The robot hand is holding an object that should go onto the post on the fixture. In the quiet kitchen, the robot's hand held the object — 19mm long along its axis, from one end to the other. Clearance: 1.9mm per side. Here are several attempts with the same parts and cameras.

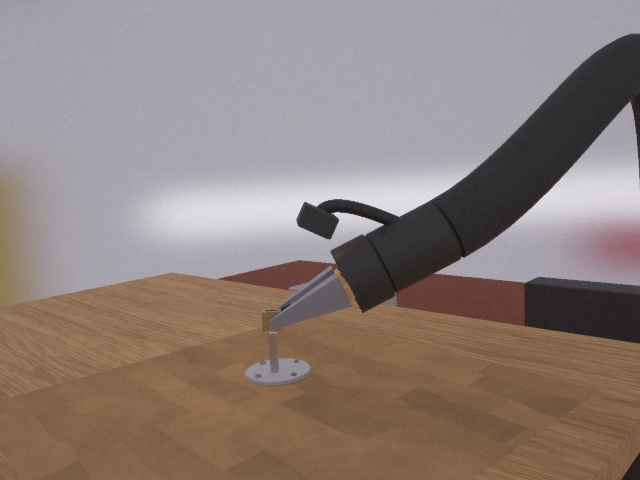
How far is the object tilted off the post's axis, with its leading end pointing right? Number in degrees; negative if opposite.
-1
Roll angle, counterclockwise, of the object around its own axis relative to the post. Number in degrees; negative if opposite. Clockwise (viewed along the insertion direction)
+6
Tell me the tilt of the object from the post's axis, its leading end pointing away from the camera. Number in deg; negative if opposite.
-6
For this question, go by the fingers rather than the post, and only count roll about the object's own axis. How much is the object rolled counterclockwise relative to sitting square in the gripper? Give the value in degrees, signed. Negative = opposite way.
0
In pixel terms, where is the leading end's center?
[272, 329]

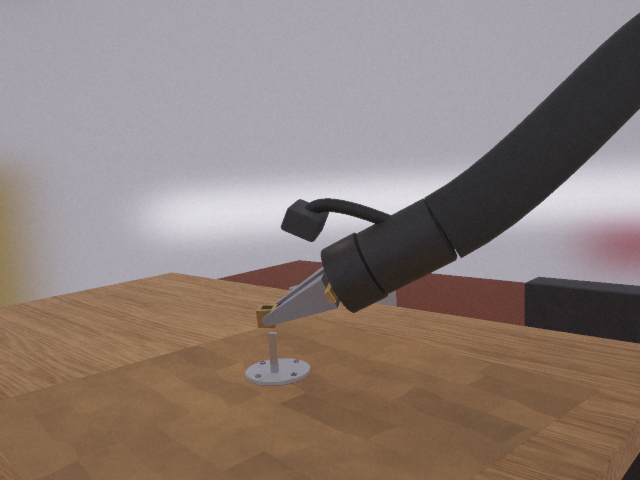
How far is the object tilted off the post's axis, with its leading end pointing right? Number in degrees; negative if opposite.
+2
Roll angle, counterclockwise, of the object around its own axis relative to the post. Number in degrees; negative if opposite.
-7
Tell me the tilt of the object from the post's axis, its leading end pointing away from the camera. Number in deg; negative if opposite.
+6
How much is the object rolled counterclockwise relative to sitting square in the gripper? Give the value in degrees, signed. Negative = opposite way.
0
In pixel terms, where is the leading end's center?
[268, 324]

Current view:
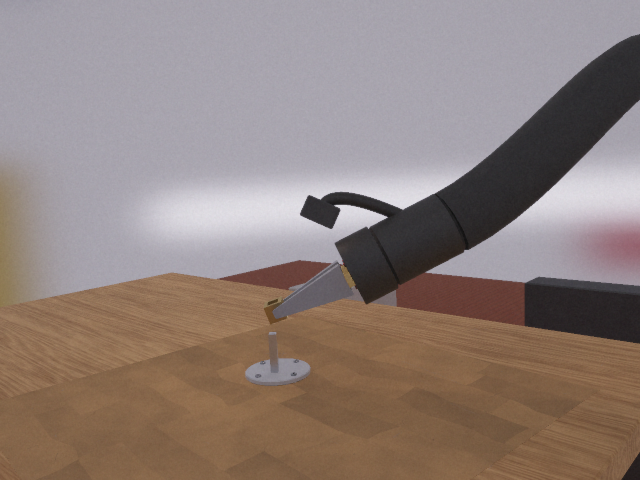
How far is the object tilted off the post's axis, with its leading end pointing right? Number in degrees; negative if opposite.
+17
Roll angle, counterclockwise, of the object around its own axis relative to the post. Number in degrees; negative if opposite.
+1
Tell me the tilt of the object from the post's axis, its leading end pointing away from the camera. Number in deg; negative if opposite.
+3
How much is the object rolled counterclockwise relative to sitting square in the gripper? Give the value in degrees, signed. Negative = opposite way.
-2
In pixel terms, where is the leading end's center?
[279, 318]
